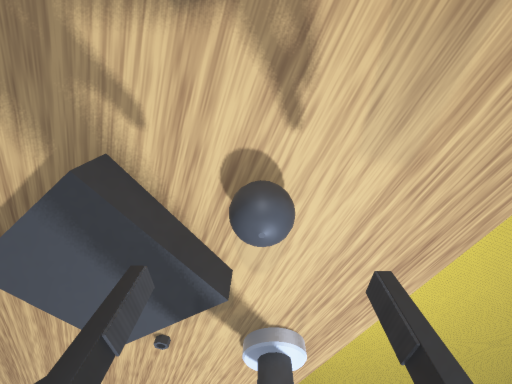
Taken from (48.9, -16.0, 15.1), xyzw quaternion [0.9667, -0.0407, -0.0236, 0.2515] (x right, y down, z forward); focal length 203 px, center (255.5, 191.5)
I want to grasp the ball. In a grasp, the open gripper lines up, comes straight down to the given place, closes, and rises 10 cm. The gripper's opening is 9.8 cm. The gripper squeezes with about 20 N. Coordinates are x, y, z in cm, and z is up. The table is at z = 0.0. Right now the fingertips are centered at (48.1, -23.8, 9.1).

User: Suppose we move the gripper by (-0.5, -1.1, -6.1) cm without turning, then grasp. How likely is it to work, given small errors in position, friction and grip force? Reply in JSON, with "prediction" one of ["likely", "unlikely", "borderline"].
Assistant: {"prediction": "likely"}

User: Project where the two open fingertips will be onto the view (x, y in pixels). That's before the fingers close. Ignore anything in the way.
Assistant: (188, 216) and (320, 218)
